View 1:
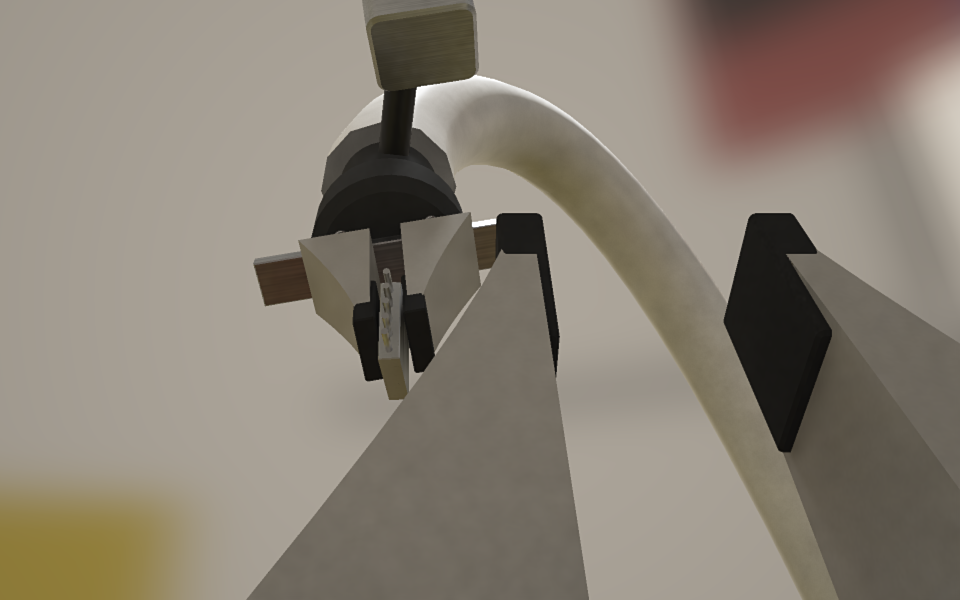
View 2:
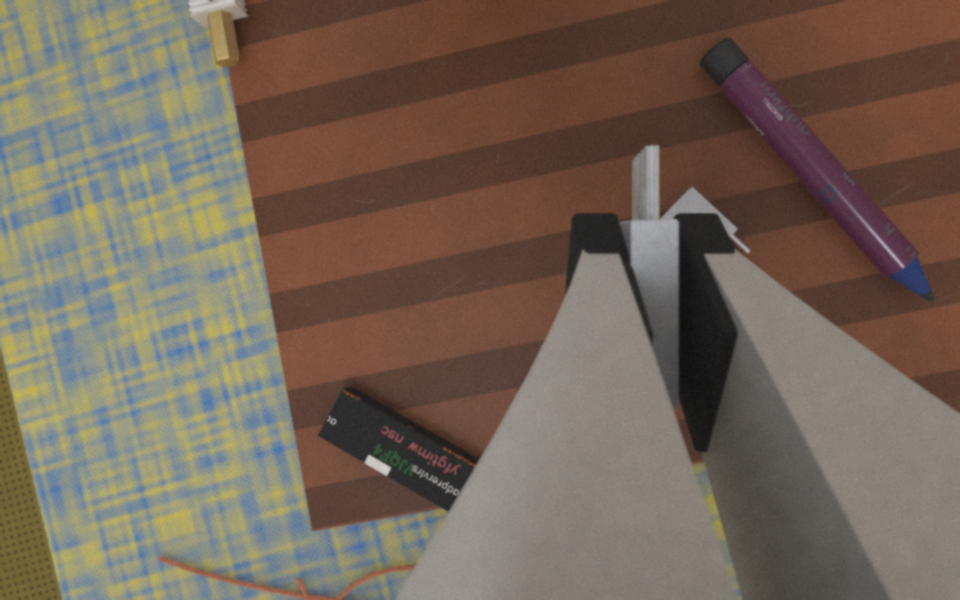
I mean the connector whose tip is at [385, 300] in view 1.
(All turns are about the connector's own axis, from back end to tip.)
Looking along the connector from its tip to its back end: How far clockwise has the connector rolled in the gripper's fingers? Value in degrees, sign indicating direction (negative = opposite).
7
